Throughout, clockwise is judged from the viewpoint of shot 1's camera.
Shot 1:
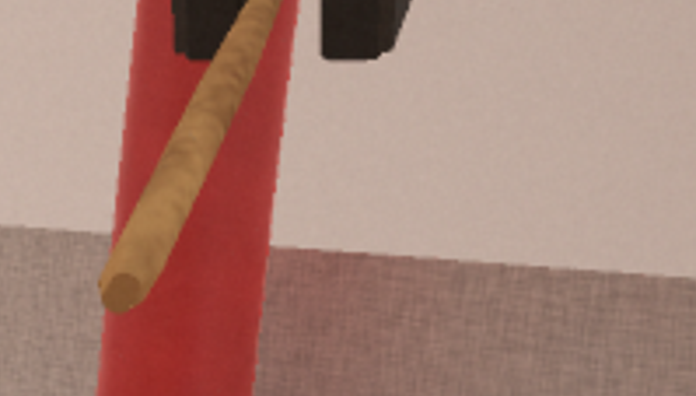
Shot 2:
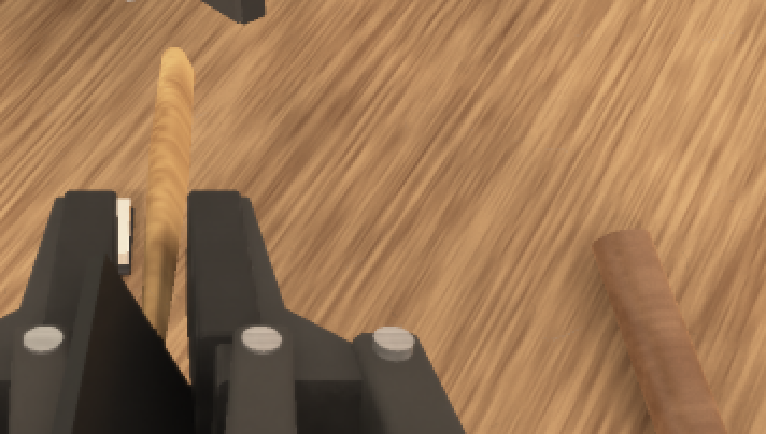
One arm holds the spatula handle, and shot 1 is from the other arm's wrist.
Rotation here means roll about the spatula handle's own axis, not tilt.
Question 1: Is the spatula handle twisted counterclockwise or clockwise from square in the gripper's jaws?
clockwise
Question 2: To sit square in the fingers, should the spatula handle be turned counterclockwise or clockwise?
counterclockwise
